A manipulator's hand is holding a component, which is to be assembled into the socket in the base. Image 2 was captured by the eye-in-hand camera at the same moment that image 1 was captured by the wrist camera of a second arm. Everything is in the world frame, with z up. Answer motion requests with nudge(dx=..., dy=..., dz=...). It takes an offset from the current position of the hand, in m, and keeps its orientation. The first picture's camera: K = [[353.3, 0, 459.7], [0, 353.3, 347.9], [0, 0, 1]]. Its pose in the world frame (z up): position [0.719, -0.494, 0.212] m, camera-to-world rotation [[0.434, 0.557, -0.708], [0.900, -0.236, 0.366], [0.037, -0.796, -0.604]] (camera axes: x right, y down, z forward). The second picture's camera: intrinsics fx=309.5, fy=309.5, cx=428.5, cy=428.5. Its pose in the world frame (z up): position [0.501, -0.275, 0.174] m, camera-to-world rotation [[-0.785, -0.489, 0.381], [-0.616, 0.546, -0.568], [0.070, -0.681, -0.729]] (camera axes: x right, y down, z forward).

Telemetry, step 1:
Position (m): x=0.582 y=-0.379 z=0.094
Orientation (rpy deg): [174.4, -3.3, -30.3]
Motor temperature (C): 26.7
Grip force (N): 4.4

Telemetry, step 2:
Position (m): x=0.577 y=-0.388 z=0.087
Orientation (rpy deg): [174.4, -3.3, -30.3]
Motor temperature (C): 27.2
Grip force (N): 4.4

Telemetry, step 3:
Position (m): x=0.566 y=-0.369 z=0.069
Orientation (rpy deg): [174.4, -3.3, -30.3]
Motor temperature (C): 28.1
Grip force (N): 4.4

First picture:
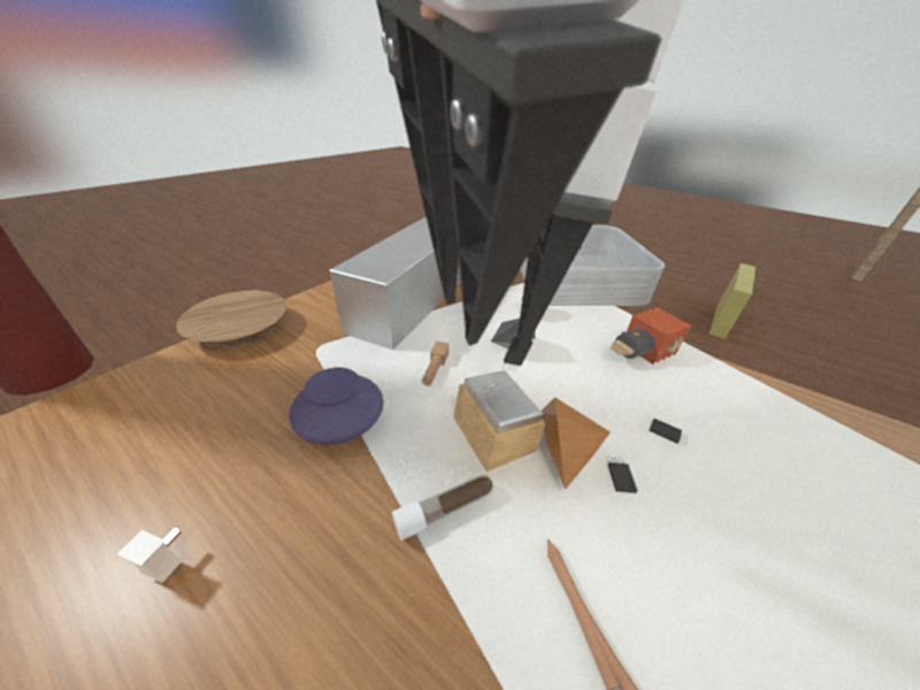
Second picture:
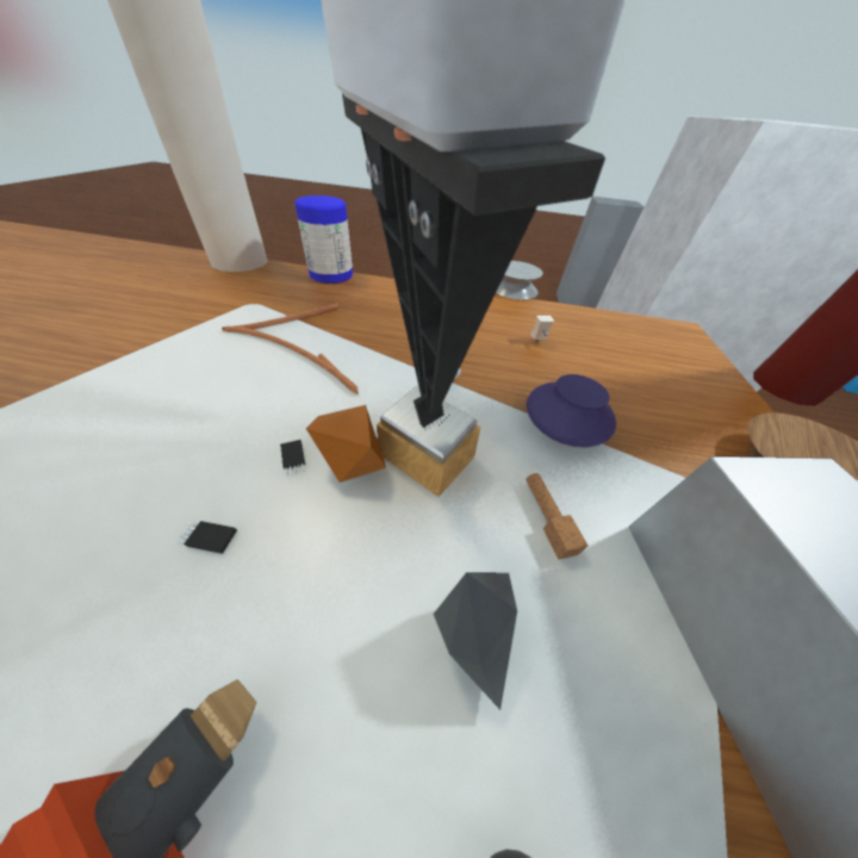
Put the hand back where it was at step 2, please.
nudge(dx=0.011, dy=-0.019, dz=0.018)
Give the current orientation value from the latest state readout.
[174.4, -3.3, -30.3]
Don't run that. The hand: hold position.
nudge(dx=0.000, dy=0.000, dz=0.000)
